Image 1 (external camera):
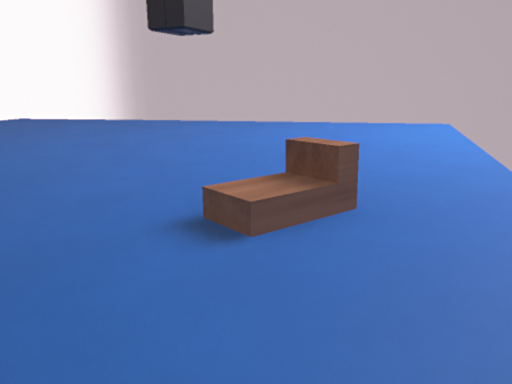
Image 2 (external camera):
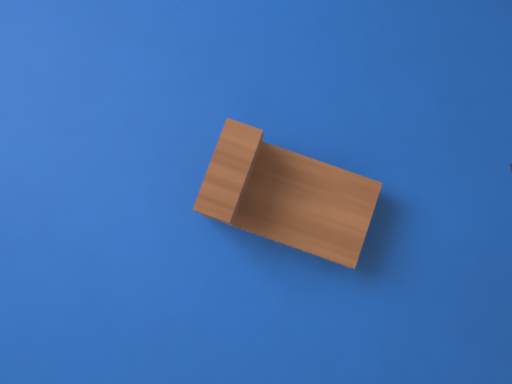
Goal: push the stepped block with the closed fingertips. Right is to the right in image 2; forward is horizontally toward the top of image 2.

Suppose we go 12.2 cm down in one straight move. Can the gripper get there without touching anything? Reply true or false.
false
